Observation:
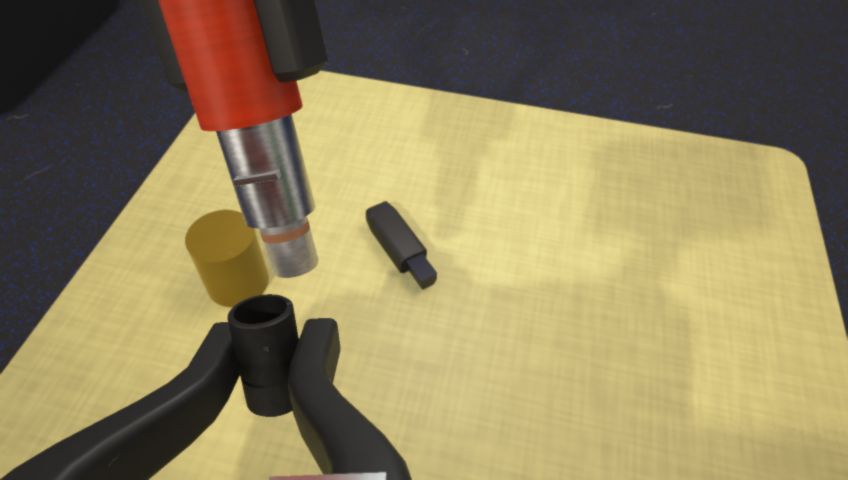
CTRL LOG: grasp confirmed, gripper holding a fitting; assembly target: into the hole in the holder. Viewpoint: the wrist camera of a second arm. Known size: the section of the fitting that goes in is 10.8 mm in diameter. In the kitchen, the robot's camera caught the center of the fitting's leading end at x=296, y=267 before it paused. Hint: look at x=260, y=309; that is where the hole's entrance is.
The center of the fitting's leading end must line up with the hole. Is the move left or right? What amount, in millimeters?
9.1 mm left
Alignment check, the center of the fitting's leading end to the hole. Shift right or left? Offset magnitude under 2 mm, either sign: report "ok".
left
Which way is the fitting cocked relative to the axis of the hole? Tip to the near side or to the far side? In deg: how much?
2° to the near side
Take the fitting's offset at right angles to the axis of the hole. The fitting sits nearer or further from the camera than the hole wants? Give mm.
Further, 10.9 mm.
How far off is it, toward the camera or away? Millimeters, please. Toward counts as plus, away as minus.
-10.9 mm
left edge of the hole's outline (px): x=233, y=314
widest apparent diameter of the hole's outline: 54 px
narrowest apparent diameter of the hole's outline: 26 px
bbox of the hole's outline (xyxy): [233, 296, 286, 323]
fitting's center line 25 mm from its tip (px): x=266, y=163
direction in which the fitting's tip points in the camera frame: [0.17, 0.90, 0.41]
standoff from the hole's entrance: 3.1 mm
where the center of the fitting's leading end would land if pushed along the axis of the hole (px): x=298, y=278
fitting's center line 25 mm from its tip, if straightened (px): x=279, y=162
